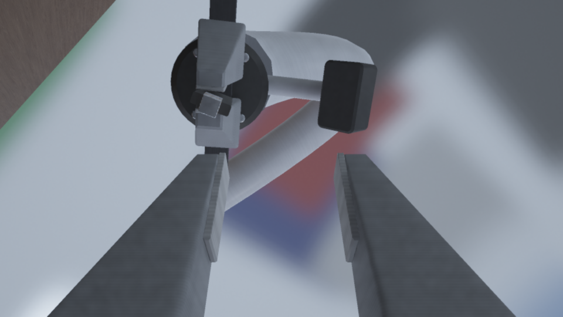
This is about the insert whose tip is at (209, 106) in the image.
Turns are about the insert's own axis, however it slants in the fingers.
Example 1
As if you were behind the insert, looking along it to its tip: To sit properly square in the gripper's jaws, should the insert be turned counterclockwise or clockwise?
Clockwise
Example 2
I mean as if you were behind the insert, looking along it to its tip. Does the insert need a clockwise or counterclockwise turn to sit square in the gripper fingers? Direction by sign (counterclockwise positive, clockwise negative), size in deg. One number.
-17
